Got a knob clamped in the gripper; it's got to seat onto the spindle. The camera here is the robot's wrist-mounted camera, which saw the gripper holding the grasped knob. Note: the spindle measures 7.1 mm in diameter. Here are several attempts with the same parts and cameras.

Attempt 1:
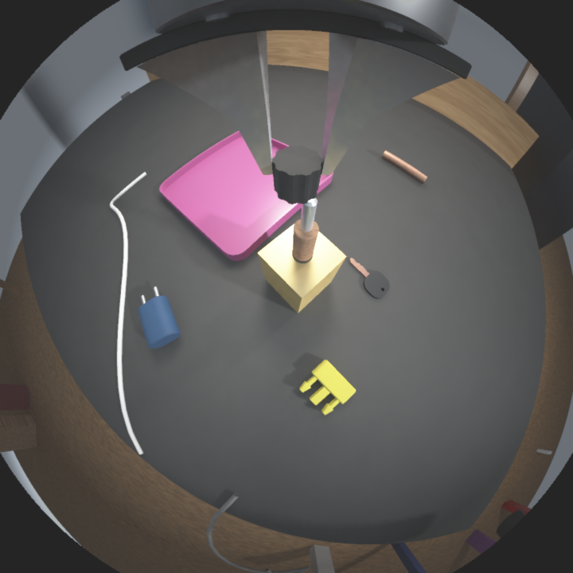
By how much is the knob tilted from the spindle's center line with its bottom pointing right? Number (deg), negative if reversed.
-0.3

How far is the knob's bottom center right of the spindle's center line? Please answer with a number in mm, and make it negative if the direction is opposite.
-6.6

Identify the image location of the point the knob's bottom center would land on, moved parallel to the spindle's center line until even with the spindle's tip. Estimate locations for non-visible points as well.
(295, 198)

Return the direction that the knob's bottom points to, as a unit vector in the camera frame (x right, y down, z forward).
[0.01, 0.28, 0.96]

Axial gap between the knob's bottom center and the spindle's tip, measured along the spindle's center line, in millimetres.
6.8 mm

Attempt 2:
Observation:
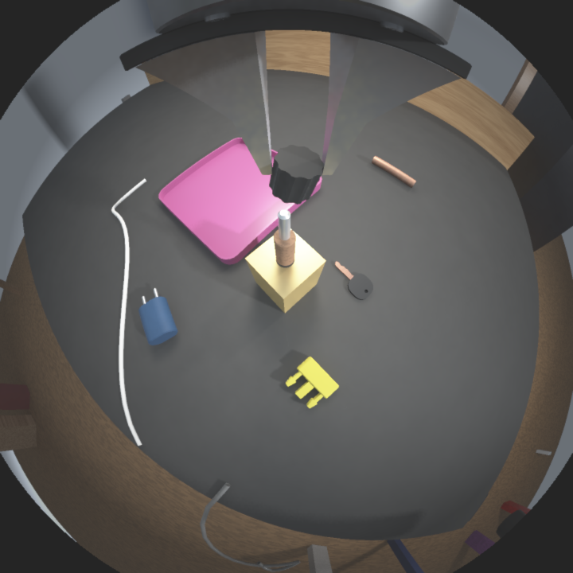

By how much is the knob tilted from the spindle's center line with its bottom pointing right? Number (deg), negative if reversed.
-11.2

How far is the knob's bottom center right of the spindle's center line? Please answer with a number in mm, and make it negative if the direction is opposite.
3.5

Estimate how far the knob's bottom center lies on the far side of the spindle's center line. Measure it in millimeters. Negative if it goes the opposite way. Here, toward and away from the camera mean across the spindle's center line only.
-2.9

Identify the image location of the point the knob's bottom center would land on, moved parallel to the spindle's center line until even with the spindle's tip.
(290, 217)

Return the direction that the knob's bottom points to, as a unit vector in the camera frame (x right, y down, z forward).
[-0.19, 0.20, 0.96]

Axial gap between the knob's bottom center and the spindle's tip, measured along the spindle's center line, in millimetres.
22.6 mm

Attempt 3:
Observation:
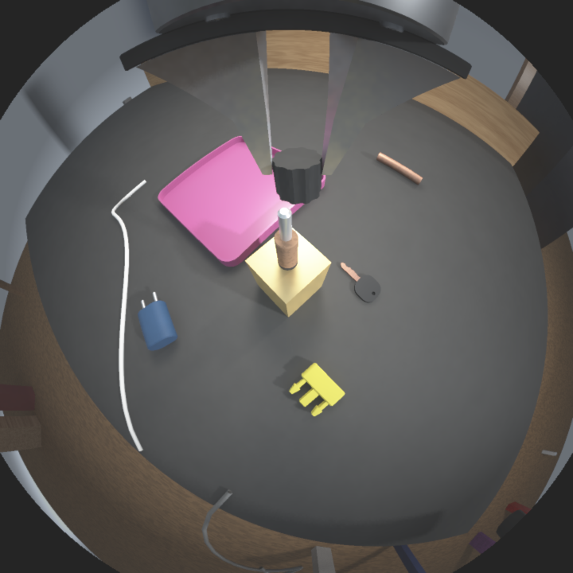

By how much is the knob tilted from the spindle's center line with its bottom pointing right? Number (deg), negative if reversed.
2.9

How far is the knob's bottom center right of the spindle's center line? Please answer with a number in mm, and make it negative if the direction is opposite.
6.9

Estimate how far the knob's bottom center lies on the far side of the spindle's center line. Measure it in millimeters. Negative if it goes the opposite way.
0.4

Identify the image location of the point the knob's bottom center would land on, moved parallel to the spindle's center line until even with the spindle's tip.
(298, 210)

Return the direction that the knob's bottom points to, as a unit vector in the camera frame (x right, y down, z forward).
[0.09, 0.44, 0.89]

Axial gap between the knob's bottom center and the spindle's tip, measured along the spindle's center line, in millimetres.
14.0 mm

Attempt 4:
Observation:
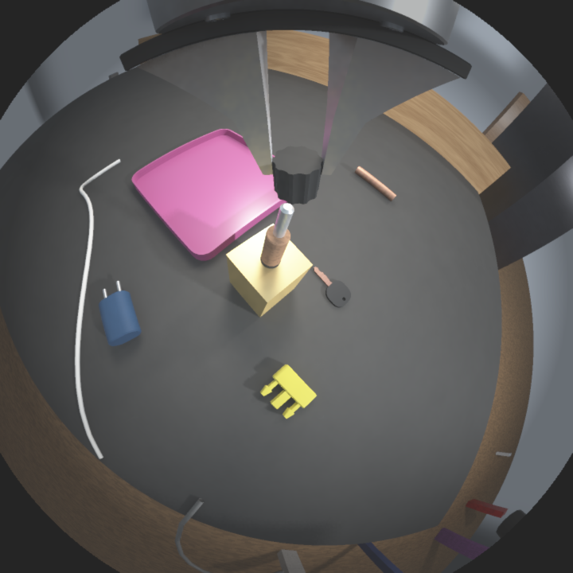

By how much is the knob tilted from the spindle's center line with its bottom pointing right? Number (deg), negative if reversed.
11.8

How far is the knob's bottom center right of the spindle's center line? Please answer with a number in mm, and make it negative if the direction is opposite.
1.0

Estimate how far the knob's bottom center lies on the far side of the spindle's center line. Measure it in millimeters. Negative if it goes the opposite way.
0.9

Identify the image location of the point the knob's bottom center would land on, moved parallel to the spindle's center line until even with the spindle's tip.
(290, 206)

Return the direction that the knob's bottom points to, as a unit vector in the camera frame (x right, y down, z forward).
[0.01, 0.30, 0.95]

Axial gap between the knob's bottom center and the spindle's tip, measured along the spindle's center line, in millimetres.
12.2 mm

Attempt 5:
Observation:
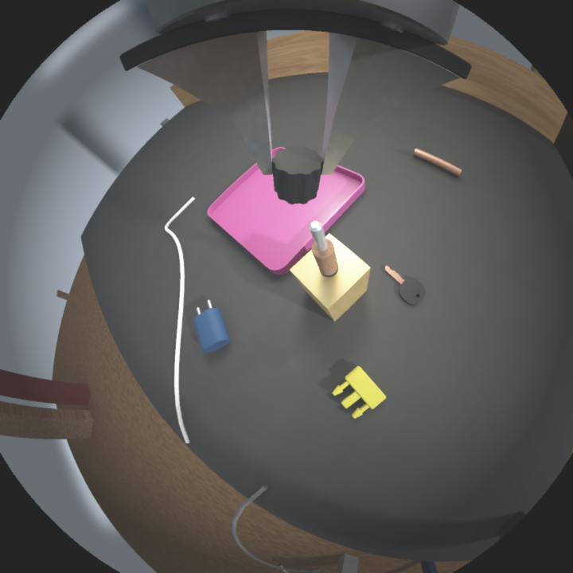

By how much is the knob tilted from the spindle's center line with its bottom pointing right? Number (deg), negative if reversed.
-16.7

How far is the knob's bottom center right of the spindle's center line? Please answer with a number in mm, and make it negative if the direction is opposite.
-2.2

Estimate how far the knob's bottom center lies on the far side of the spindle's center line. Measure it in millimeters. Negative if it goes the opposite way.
2.6

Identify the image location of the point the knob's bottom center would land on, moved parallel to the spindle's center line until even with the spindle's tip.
(309, 222)

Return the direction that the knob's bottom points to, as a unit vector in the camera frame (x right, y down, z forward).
[0.01, 0.30, 0.95]

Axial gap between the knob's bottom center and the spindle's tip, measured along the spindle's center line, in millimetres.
26.0 mm

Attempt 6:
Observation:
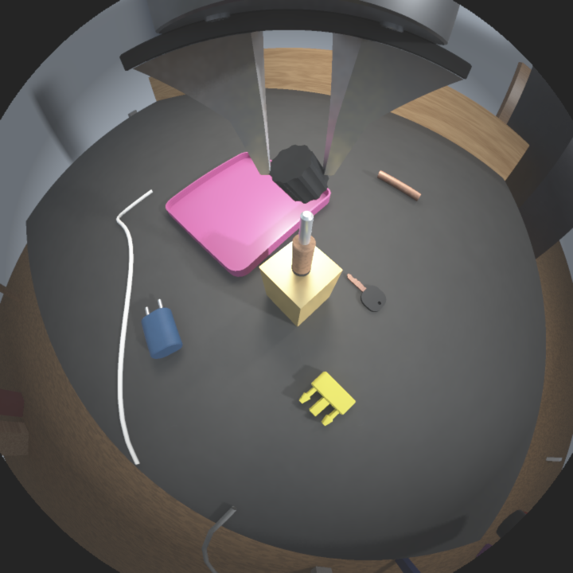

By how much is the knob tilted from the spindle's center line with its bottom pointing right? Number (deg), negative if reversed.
27.3

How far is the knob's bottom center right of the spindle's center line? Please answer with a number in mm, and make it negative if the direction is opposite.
-0.7

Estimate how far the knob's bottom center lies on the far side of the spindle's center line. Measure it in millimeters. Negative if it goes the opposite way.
-2.1

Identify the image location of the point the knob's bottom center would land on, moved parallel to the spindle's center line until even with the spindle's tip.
(305, 216)

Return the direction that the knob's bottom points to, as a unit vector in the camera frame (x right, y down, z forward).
[0.50, 0.13, 0.86]

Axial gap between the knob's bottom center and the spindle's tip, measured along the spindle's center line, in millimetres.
21.1 mm

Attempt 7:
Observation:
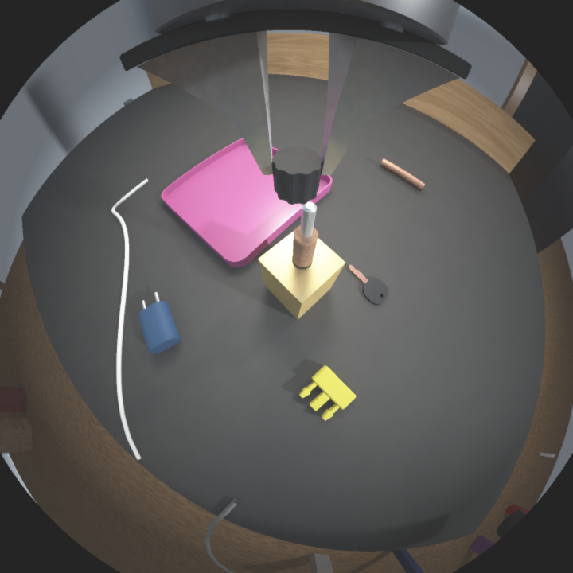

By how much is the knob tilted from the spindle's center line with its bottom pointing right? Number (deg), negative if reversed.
-0.1

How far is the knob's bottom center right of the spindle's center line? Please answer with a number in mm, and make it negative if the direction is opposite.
-6.7

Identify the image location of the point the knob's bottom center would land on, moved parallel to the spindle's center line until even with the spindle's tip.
(295, 205)

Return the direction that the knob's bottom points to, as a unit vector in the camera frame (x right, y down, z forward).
[0.01, 0.30, 0.95]

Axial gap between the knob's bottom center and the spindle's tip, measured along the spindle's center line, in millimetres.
10.9 mm

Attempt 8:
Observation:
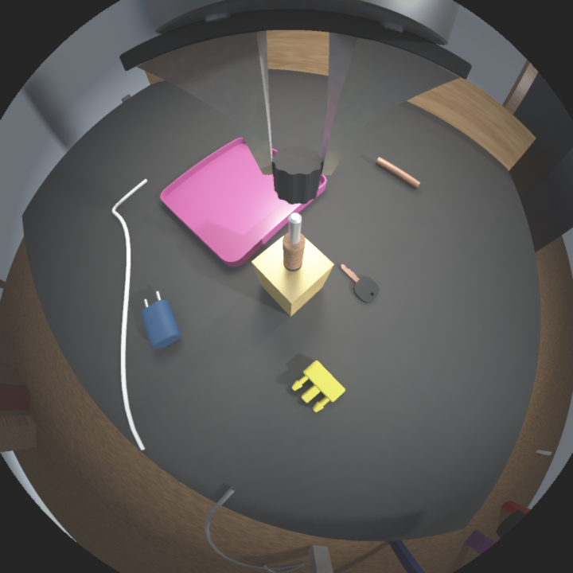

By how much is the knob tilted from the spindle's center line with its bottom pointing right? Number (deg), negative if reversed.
0.0

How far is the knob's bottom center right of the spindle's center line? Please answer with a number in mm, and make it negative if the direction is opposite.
0.0

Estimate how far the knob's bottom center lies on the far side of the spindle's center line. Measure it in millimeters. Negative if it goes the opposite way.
0.0

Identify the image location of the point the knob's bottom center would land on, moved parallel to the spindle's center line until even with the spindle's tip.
(295, 216)

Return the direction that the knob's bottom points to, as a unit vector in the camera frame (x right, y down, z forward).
[0.01, 0.30, 0.95]

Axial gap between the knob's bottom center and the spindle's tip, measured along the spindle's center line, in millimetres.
20.6 mm
